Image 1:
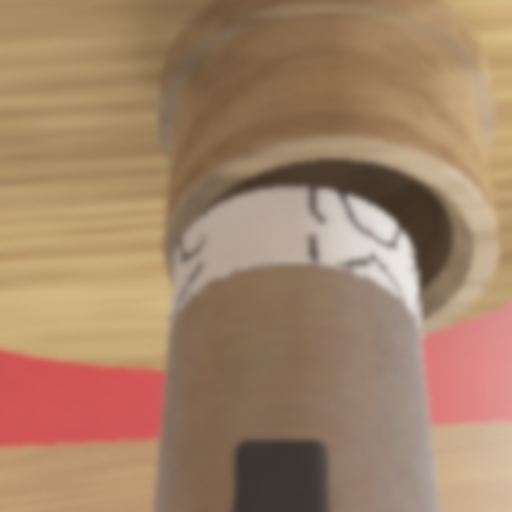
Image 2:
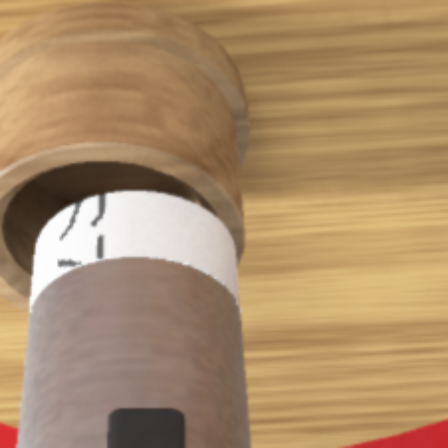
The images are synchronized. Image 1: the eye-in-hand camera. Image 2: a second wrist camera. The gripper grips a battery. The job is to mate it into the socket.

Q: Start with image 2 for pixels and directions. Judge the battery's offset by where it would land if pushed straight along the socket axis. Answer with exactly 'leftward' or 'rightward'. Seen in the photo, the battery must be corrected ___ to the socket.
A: leftward
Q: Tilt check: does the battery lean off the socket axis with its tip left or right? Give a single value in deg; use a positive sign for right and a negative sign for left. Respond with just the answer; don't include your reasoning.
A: 0
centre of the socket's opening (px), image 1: [331, 257]
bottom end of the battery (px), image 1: [294, 268]
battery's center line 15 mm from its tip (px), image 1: [295, 387]
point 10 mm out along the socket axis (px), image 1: [333, 334]
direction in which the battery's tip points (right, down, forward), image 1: [0.00, -0.58, 0.82]
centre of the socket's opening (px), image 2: [104, 244]
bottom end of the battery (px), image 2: [135, 255]
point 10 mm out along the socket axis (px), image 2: [102, 308]
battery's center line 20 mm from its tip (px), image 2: [134, 397]
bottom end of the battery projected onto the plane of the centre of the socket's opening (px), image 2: [135, 245]
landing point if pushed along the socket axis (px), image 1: [293, 256]
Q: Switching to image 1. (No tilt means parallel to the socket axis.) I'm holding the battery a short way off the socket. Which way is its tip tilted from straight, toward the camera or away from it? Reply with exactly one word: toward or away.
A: away
